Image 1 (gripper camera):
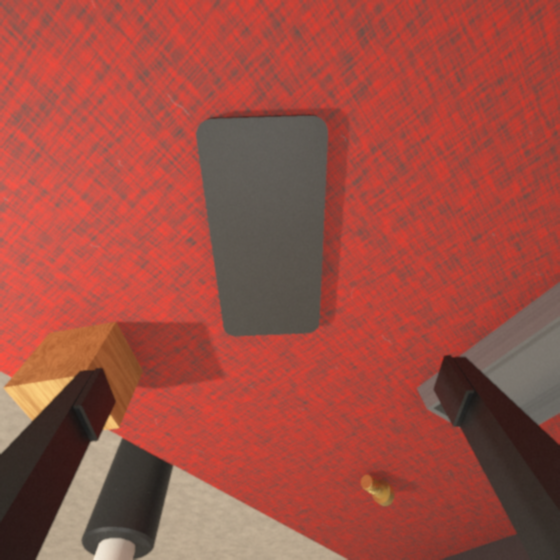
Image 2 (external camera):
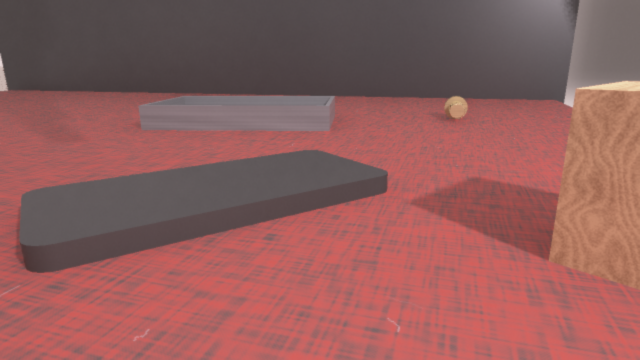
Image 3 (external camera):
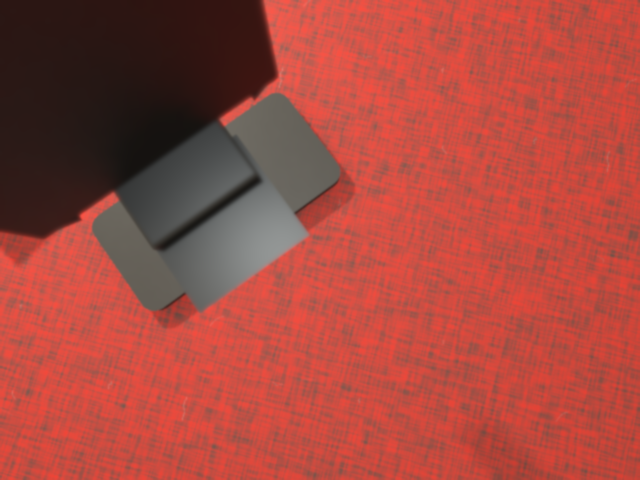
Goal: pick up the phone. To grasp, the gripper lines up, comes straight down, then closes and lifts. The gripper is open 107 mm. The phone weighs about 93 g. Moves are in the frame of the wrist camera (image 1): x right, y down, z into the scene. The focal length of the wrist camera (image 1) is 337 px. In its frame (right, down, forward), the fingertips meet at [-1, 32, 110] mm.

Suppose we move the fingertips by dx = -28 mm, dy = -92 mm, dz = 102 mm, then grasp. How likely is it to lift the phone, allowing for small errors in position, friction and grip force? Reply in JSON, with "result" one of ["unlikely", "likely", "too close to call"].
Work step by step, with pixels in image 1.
Open fingertips: [147, 187] and [317, 182]
Their height above the table: 7 mm
Way in: a finger hits the phone at [319, 171].
Answer: {"result": "unlikely"}
